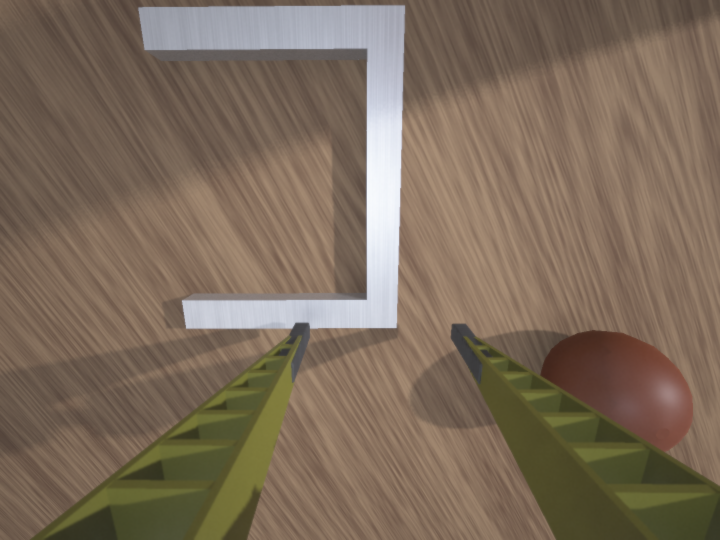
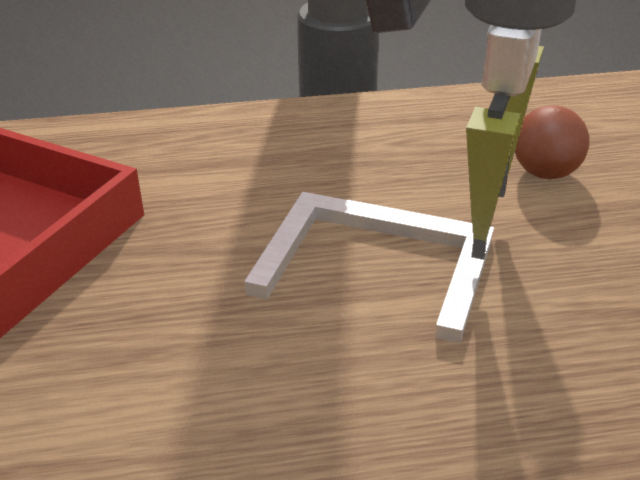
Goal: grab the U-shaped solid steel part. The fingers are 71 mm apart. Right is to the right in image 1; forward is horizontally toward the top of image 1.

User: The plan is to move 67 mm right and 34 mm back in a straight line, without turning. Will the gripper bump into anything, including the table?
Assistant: Yes.
